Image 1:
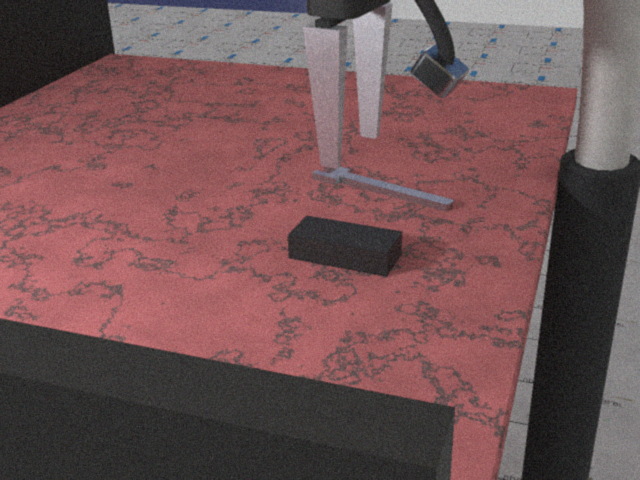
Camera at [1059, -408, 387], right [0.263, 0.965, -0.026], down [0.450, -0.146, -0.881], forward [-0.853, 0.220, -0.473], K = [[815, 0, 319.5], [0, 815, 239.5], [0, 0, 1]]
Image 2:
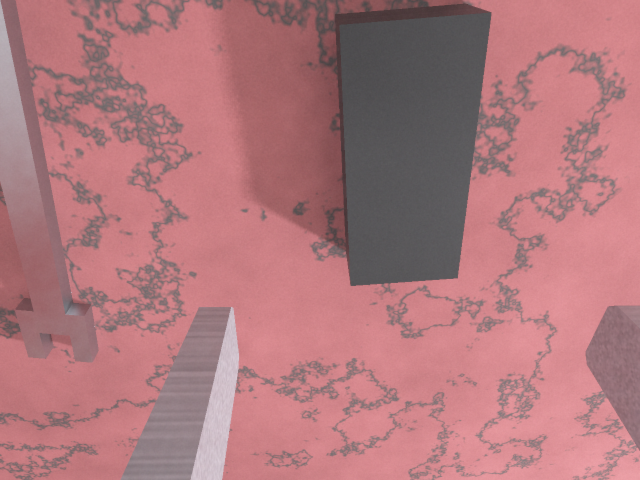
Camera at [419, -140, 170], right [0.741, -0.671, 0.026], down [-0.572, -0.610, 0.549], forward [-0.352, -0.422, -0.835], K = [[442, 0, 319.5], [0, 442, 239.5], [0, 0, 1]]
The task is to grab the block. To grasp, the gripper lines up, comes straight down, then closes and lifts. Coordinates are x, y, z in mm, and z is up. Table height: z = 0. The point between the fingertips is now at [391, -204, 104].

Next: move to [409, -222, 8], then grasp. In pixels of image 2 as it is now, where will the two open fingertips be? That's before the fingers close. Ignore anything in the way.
[333, 155] and [523, 156]

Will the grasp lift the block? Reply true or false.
true
